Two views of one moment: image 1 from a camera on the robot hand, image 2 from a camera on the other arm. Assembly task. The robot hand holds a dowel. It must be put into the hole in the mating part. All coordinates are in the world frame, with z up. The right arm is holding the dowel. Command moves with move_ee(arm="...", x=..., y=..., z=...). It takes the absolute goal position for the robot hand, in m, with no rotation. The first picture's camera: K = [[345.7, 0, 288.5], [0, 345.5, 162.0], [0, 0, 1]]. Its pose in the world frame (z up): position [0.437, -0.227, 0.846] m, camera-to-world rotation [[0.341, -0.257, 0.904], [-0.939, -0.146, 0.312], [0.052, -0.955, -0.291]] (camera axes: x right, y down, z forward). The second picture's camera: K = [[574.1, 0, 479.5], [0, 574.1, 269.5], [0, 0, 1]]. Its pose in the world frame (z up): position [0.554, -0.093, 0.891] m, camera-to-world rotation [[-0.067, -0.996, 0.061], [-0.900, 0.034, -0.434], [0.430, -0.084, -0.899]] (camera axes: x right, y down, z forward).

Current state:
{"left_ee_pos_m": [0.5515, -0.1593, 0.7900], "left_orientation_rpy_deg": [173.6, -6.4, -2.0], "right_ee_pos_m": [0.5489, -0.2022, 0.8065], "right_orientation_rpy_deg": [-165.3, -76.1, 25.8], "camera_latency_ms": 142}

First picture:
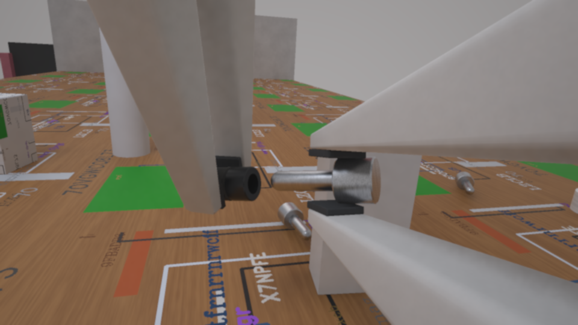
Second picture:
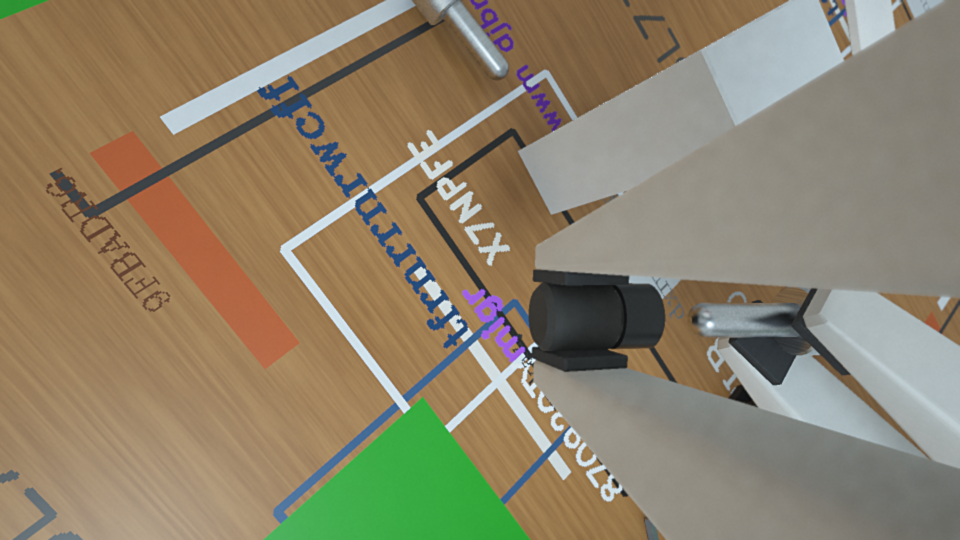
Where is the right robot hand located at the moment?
[0.5489, -0.2022, 0.8065]
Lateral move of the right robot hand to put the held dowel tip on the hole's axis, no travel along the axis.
move_ee(arm="right", x=0.5498, y=-0.2025, z=0.8052)
